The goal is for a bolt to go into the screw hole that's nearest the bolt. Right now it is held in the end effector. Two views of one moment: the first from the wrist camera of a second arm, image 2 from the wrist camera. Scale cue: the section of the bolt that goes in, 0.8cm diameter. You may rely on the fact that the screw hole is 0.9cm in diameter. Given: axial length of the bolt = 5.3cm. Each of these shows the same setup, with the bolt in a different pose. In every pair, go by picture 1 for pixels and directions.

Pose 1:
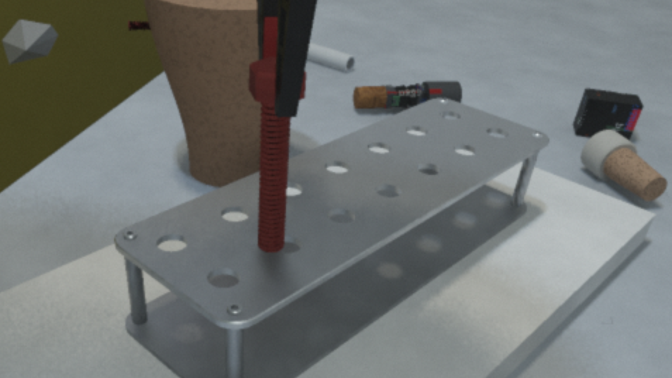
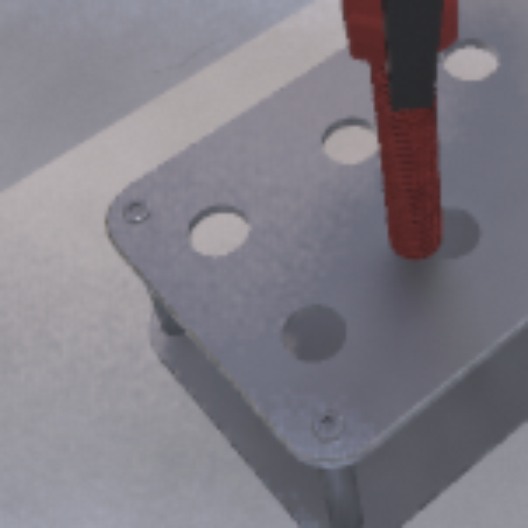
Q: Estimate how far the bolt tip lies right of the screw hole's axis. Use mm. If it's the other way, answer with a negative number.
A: -4.7
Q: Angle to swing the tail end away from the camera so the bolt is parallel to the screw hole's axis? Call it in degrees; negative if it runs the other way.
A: 1
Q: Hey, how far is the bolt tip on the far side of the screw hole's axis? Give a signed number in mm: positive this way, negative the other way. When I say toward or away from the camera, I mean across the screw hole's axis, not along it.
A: -1.5
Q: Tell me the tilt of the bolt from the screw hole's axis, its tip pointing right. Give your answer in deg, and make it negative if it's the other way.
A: 0
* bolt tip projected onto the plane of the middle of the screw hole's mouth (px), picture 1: (270, 246)
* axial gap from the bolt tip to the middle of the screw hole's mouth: 0.2 mm

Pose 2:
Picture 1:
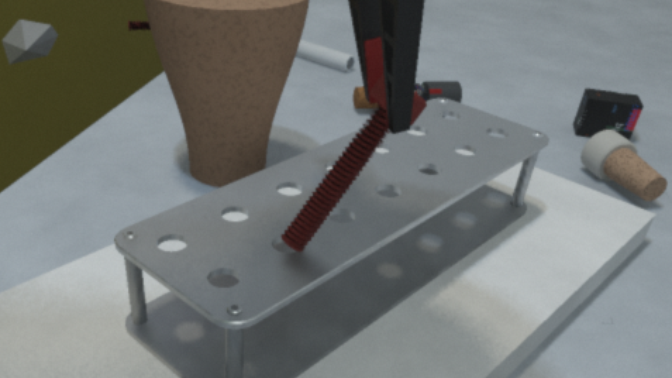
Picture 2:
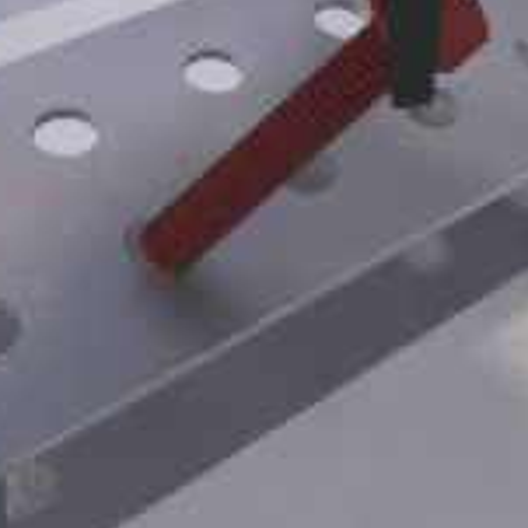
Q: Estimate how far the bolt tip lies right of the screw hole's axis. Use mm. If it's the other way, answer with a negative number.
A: 1.3
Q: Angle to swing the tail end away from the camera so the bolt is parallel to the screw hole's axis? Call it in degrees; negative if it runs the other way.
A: -15
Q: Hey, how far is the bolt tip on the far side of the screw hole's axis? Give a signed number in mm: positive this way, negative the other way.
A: -2.9
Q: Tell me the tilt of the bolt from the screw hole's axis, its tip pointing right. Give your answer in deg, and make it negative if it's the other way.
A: -31
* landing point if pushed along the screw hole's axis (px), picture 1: (291, 250)
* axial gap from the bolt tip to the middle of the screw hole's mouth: 2.2 mm
